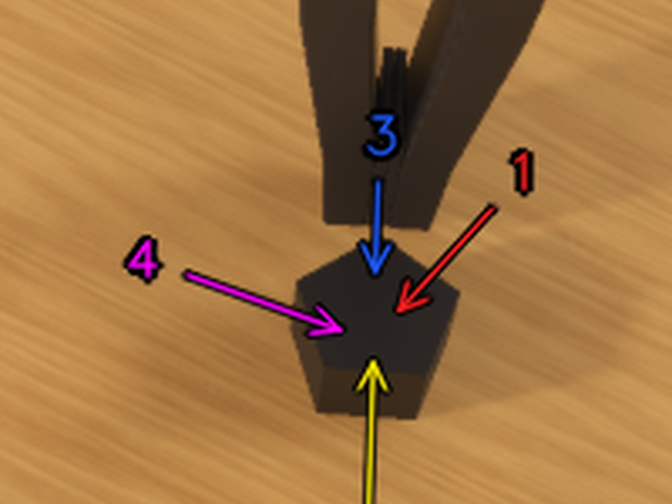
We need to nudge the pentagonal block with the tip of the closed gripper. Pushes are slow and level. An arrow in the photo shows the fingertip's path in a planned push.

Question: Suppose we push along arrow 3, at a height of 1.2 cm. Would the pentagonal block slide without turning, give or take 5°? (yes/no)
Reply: yes
